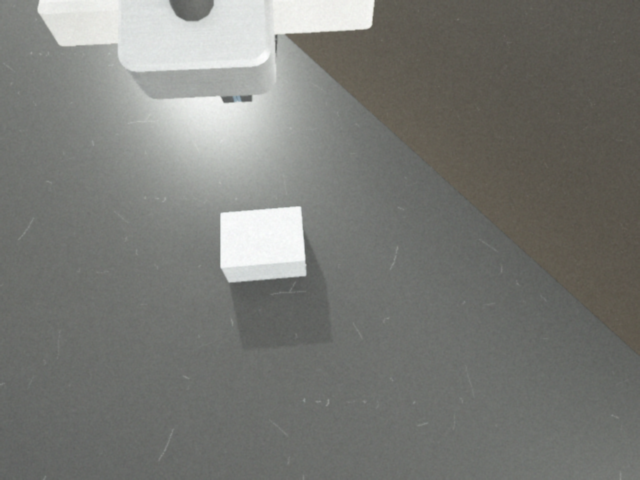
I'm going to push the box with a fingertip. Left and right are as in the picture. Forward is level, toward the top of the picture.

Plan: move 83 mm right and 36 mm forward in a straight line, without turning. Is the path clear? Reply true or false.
true
